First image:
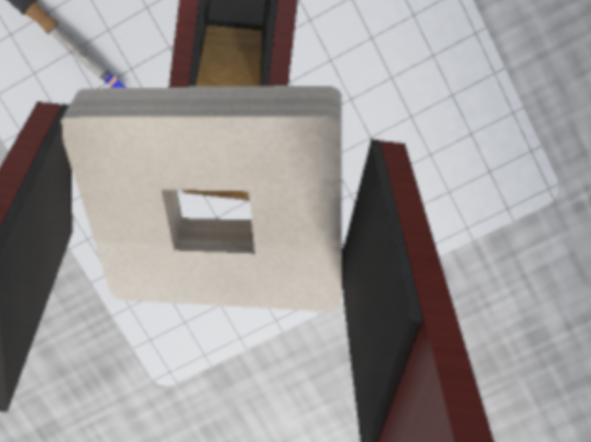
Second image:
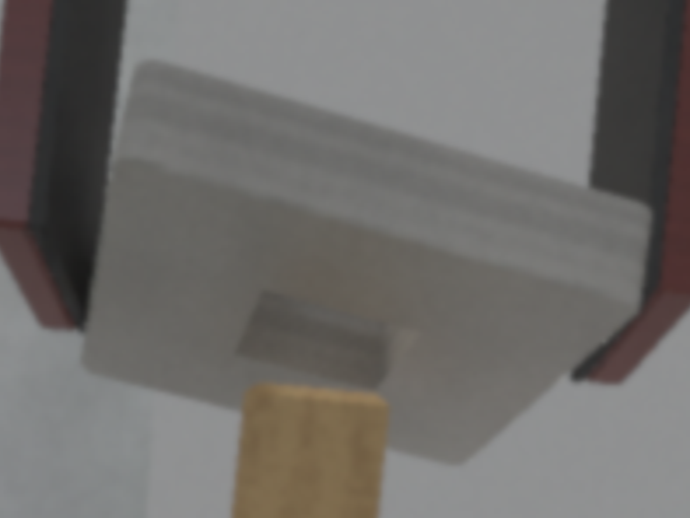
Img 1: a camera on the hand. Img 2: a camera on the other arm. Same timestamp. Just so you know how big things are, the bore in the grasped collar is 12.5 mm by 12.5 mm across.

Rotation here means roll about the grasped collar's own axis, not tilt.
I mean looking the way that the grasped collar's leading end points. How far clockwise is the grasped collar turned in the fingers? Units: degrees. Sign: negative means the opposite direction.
-11
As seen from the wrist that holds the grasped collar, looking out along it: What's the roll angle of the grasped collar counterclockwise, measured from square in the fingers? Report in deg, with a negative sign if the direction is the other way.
11
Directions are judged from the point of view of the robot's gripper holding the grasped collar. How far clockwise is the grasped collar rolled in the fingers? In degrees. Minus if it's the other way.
-11
